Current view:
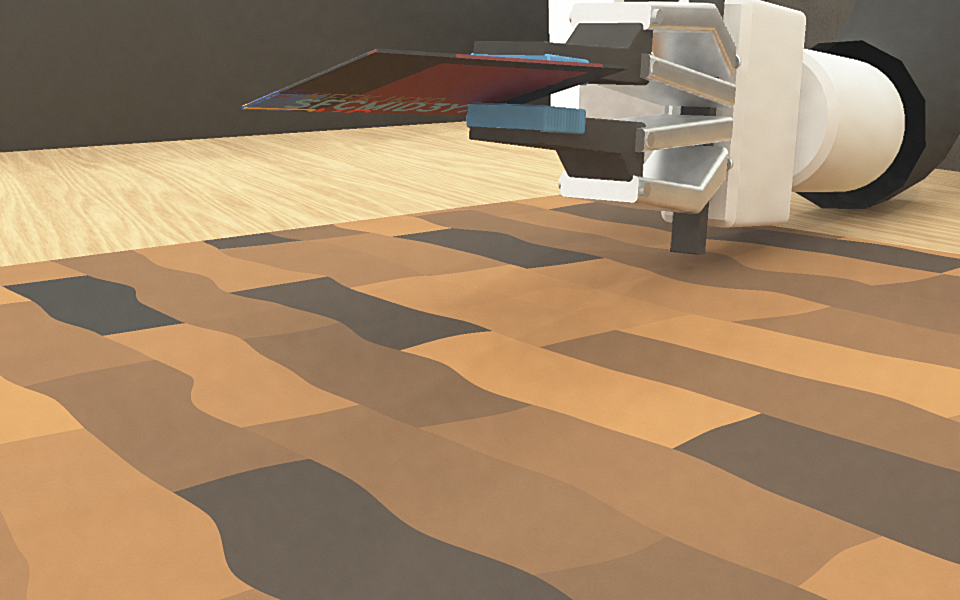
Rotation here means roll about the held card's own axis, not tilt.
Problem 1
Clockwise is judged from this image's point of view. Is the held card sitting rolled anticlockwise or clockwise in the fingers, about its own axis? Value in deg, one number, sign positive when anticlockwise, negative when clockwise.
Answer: 14.8
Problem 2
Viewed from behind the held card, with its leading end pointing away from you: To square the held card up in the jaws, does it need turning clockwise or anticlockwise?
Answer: Anticlockwise
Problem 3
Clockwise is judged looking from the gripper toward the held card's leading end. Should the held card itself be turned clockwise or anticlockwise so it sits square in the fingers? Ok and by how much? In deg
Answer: Anticlockwise, 14.8 degrees
